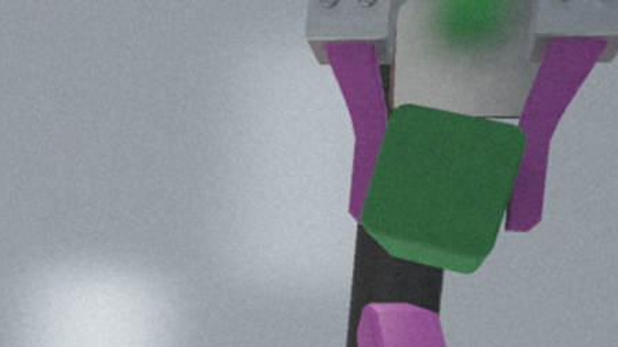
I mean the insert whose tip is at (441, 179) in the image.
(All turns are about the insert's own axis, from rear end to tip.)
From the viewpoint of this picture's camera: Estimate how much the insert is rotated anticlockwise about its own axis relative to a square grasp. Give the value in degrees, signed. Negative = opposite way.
-11
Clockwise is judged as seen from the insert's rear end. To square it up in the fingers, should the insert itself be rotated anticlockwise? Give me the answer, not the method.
no
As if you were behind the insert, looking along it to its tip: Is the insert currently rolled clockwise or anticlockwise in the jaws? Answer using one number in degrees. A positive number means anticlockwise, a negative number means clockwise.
+11
